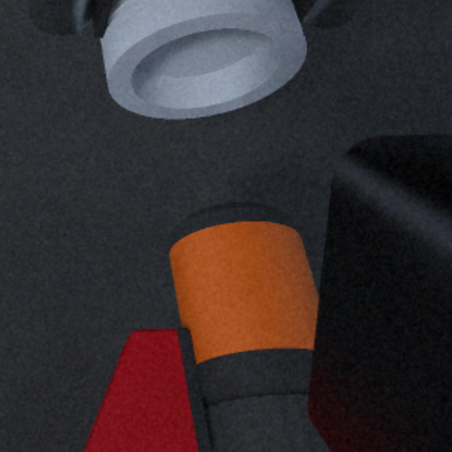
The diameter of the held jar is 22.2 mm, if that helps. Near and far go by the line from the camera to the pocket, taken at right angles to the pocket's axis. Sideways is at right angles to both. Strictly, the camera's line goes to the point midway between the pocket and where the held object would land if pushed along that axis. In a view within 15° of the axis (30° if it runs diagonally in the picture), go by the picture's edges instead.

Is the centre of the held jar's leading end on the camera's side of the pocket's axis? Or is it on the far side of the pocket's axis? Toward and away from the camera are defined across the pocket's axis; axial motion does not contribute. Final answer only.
Far side
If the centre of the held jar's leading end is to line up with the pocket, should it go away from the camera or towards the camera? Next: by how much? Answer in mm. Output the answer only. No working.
1.8 mm towards
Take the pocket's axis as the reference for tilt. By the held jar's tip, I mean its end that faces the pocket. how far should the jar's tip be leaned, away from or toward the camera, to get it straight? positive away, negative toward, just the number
-5.0°
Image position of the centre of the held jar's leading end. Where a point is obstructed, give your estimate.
(228, 224)
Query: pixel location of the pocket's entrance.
(204, 72)
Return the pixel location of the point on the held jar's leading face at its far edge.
(233, 243)
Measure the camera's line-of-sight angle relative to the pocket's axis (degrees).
59.5
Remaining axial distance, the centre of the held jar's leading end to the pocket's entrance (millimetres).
31.3 mm
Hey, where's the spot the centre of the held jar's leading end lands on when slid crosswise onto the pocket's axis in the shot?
(240, 219)
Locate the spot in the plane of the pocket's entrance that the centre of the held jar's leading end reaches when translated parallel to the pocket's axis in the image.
(193, 79)
